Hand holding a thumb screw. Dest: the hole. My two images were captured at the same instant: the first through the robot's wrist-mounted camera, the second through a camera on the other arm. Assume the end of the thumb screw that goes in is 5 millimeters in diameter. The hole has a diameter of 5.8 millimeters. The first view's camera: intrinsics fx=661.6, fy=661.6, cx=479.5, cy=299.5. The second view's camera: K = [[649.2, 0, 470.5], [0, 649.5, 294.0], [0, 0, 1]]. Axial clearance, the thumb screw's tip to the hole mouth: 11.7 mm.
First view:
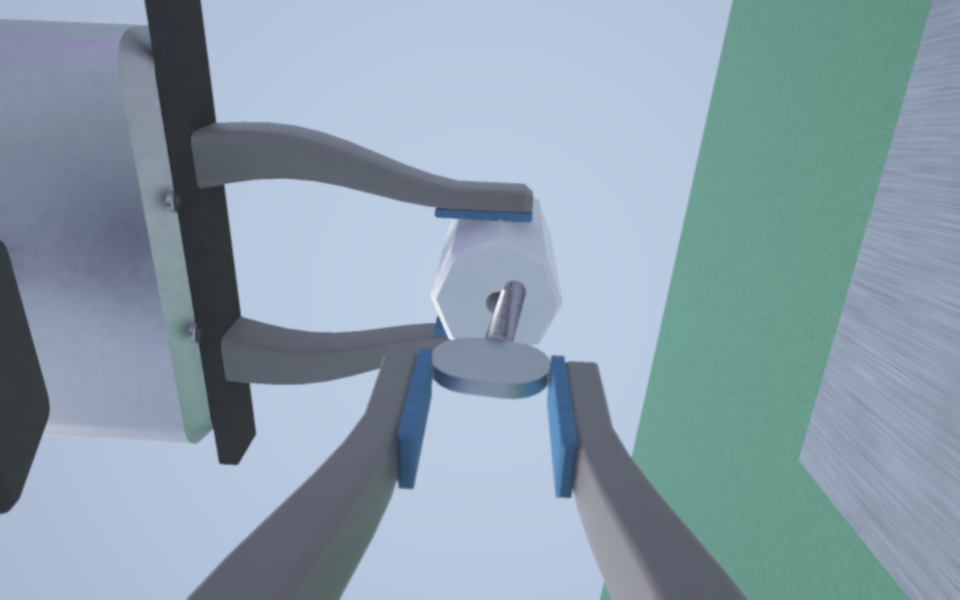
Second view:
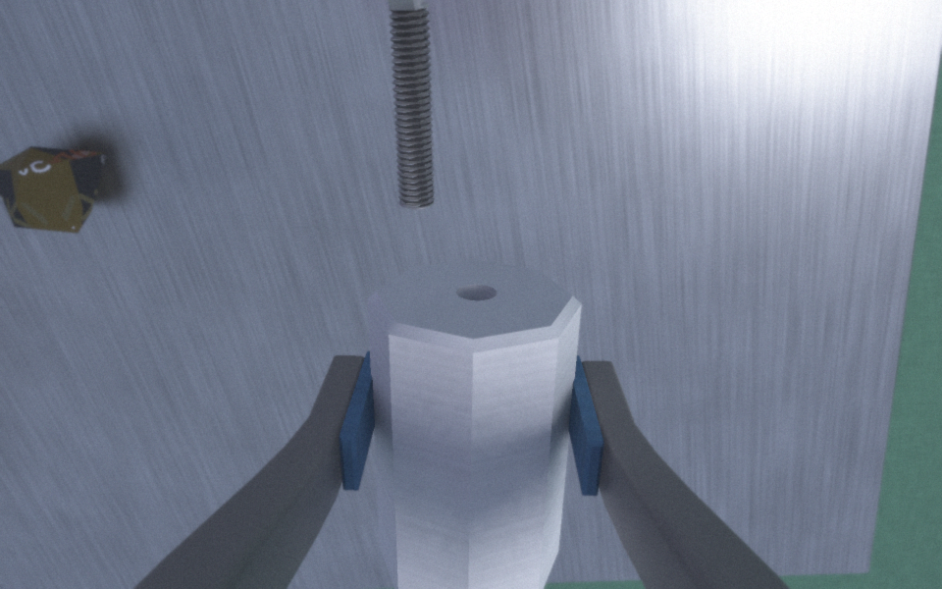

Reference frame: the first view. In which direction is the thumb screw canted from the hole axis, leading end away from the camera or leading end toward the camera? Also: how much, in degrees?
Away, 1°
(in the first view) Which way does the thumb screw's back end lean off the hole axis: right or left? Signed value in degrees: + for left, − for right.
8
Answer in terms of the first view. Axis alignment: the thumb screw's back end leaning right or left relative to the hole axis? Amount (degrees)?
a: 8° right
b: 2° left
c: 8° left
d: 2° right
c
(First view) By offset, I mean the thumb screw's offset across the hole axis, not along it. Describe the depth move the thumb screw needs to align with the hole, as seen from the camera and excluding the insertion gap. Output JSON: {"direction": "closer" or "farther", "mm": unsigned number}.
{"direction": "farther", "mm": 8.3}
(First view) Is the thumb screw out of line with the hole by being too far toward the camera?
Yes
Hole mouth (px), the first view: (498, 303)
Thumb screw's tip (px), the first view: (514, 290)
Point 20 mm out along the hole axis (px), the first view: (496, 346)
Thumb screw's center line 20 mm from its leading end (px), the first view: (500, 335)
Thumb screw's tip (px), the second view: (416, 203)
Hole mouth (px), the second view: (476, 292)
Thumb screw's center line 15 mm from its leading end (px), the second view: (412, 91)
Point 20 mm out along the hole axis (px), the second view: (479, 148)
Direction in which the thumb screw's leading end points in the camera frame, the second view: [-0.01, 0.86, 0.52]
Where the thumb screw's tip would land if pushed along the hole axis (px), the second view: (418, 282)
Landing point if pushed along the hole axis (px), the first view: (514, 269)
